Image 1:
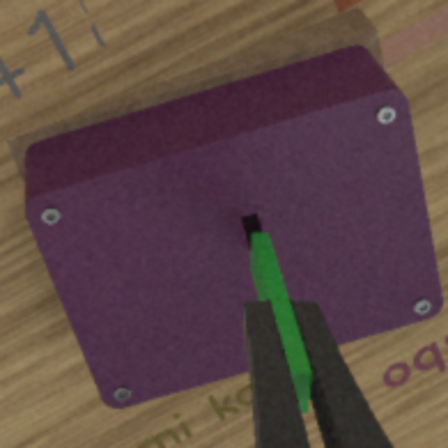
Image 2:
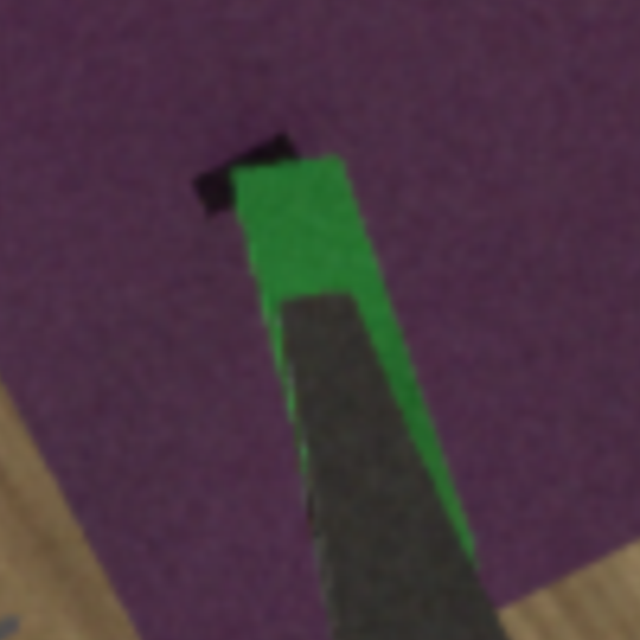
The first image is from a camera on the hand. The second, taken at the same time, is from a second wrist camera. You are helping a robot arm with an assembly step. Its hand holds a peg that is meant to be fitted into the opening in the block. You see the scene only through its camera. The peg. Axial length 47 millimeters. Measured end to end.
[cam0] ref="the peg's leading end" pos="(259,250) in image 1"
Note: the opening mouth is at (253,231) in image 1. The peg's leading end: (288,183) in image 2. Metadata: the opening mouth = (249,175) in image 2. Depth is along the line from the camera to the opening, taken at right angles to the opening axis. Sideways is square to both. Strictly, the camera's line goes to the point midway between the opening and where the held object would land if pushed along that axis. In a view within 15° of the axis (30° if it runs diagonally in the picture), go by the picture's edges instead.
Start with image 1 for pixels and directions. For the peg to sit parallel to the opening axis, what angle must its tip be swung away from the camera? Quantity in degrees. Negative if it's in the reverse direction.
-8

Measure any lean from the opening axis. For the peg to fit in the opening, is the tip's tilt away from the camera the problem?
Yes
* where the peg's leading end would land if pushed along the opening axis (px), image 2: (276,163)
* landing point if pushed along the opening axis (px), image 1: (255,239)
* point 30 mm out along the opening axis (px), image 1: (288,323)
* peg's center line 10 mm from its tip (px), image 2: (308,251)

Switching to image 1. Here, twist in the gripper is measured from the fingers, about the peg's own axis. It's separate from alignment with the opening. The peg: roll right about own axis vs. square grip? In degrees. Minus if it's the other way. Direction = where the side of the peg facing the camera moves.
0

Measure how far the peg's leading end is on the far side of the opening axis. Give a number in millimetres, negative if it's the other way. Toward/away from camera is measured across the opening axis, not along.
2.4

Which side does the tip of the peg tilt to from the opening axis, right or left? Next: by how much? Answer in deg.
right, 3°
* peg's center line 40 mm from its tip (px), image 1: (292,366)
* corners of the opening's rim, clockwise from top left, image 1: (241,218), (257,213), (265,243), (249,248)
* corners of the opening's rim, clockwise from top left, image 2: (191,180), (287,132), (306,170), (210,219)
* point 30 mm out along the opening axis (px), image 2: (352,355)

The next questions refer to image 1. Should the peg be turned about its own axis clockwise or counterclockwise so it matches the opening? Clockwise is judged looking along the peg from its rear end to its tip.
counterclockwise
